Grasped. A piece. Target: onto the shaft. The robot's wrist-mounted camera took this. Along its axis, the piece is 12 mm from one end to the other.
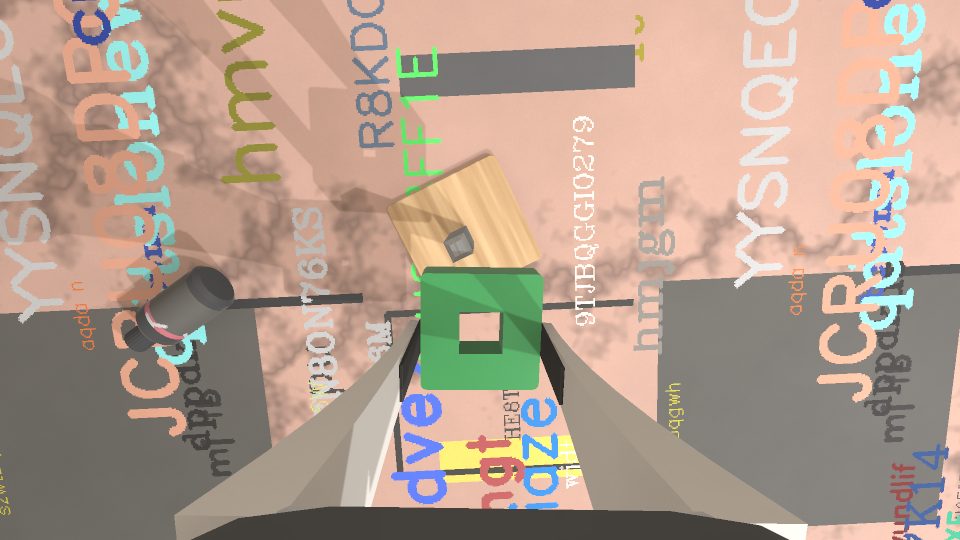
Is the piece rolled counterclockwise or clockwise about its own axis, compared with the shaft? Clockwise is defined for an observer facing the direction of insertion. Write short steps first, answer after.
Across its leading end, its midline runs from [423, 321] to [534, 322]
Matched to the shaft, that would run from [429, 345] to [529, 297]
So it's rolled about 27° clockwise
Answer: clockwise
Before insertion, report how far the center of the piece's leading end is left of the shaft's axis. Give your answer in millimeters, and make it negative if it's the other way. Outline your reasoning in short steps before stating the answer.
Leading end at [479, 321], shaft at [458, 248]
Gap along the axis ≈ 4.2 mm
Pushed straight on, it lands at [479, 318]
Its miss has a component of 20.9 px right
Scale that way ≈ 2.83 px/mm
Offset = 20.9 / 2.83 = 7.4 mm
Answer: -7.4
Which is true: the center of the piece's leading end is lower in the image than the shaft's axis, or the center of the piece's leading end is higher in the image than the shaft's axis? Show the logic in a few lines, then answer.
Leading end at [479, 321], shaft at [458, 248]
Gap along the axis ≈ 4.2 mm
Pushed straight on, it lands at [479, 318]
Its miss has a component of 70.2 px down in the image
Scale that way ≈ 2.78 px/mm
Offset = 70.2 / 2.78 = 25.3 mm
Answer: lower
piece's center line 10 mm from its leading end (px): [480, 330]
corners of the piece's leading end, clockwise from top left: [423, 266], [537, 267], [532, 374], [423, 374]
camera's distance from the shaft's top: 15.8 cm
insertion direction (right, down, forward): [-0.01, -0.15, 0.99]
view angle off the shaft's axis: 7°
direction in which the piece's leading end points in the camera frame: [-0.05, -0.18, 0.98]
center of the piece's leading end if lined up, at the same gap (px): [457, 249]
